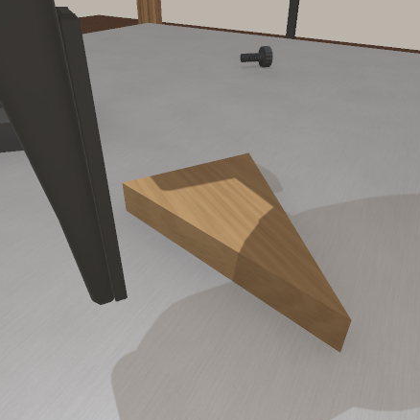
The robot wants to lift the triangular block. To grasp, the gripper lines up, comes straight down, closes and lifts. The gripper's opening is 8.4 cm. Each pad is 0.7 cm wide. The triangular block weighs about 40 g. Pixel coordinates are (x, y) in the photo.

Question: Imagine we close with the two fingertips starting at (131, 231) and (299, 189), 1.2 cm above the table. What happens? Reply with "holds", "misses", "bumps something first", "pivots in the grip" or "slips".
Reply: holds
